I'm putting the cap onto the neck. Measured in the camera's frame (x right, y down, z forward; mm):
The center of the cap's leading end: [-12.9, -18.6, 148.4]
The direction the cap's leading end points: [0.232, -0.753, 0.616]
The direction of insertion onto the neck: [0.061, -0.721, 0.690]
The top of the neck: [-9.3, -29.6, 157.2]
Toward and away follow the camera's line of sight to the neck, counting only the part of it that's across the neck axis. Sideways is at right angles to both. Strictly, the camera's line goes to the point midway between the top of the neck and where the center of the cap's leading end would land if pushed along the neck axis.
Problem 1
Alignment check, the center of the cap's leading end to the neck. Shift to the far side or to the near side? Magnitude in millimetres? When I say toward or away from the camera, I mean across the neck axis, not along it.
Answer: Near side, 1.7 mm

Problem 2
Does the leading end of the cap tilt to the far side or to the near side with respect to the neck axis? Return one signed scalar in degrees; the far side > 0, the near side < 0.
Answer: -6.3

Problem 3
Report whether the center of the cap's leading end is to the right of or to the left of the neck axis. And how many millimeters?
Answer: Left, 2.4 mm

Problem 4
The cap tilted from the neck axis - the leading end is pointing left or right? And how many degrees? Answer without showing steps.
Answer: Right, 8.9°
